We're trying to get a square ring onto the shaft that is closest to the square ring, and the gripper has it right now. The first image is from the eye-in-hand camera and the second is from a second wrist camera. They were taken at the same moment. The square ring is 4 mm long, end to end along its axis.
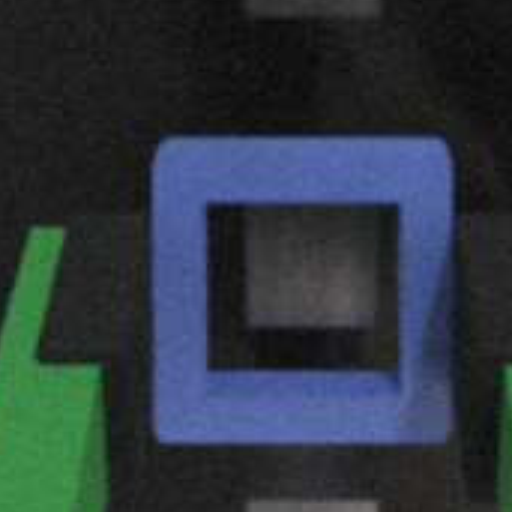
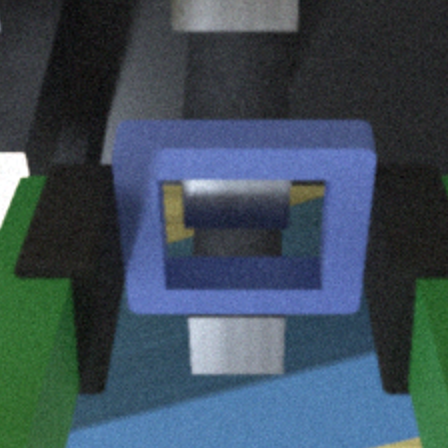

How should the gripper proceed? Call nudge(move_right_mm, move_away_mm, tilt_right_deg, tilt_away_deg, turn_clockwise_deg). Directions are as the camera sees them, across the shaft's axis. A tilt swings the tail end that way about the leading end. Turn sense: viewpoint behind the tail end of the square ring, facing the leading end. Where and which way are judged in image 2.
nudge(-0.8, 0.4, 0, 0, 0)
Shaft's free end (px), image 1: [312, 262]
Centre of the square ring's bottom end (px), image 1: [302, 277]
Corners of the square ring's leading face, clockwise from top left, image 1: [157, 136], [447, 136], [445, 416], [159, 416]
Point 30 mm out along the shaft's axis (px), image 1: [315, 458]
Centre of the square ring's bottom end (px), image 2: [244, 205]
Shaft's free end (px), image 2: [236, 193]
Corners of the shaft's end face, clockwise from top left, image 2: [179, 154], [291, 154], [288, 229], [183, 229]
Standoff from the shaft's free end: 2.1 mm
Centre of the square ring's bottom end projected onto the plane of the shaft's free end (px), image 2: [243, 190]
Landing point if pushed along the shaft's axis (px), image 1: [302, 267]
